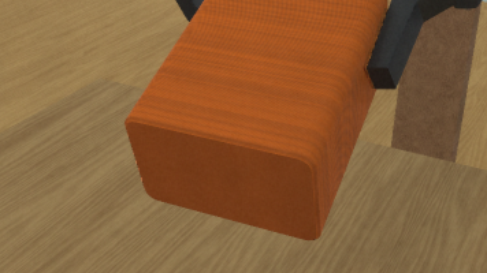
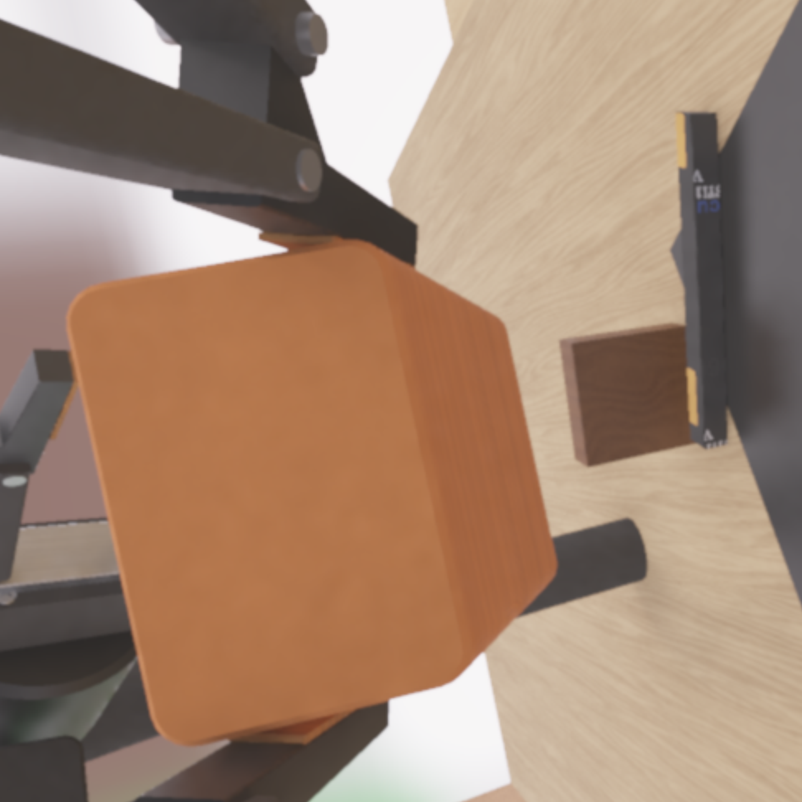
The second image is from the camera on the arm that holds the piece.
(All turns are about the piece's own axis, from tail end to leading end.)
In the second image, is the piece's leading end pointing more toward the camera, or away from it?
away

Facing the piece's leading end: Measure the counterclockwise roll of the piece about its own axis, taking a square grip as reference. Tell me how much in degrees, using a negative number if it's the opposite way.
-15

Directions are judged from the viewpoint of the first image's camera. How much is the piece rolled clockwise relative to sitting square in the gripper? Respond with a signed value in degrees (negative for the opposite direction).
15

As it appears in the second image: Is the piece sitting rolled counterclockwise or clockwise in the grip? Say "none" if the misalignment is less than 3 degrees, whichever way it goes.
counterclockwise

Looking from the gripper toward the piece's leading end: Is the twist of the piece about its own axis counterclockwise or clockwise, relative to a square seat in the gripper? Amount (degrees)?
counterclockwise, 15 degrees

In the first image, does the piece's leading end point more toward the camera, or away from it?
toward
